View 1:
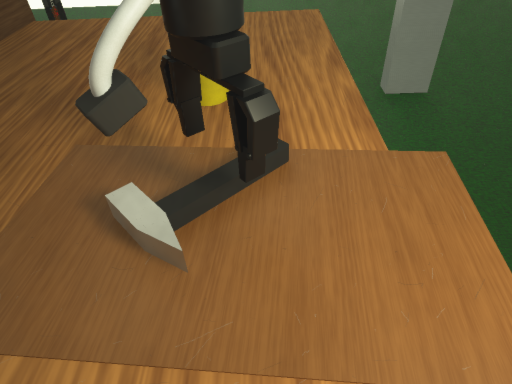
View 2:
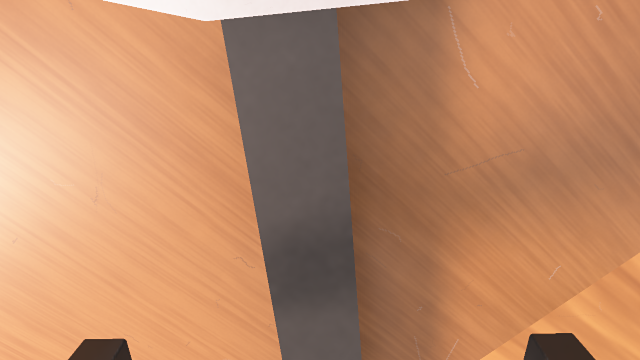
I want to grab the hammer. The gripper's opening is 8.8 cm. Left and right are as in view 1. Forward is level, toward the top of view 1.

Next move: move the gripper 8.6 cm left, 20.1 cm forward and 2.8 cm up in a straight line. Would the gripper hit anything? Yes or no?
No
